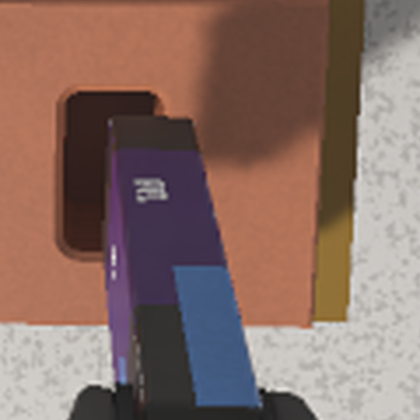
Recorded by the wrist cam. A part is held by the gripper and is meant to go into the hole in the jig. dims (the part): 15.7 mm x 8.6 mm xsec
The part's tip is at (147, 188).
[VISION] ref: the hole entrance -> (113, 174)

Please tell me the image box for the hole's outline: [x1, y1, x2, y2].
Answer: [62, 91, 165, 254]

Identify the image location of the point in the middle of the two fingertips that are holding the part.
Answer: (187, 411)

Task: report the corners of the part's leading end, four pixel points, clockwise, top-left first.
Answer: (109, 113), (194, 116), (184, 261), (102, 259)

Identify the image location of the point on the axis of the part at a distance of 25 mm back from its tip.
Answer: (161, 276)

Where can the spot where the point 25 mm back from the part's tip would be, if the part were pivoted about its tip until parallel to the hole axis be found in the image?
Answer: (157, 250)

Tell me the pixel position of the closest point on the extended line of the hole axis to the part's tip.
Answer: (115, 200)

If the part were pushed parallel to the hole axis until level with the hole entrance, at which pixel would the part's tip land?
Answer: (143, 162)

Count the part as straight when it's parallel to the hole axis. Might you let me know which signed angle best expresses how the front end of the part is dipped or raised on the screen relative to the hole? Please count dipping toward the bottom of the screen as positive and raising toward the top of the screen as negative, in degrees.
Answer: -5.5°

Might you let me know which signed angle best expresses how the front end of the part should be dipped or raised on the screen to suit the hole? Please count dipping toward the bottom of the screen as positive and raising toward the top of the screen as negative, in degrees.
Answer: +5.5°

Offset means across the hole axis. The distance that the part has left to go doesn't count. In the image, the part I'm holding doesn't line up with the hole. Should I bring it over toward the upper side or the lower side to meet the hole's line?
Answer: lower

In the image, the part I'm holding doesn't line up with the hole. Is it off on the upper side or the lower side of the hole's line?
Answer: upper

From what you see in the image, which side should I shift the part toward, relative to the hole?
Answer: The left

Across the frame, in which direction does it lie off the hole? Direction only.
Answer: right

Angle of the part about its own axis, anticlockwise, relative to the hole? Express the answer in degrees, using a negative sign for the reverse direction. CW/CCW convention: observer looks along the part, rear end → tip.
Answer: -1.4
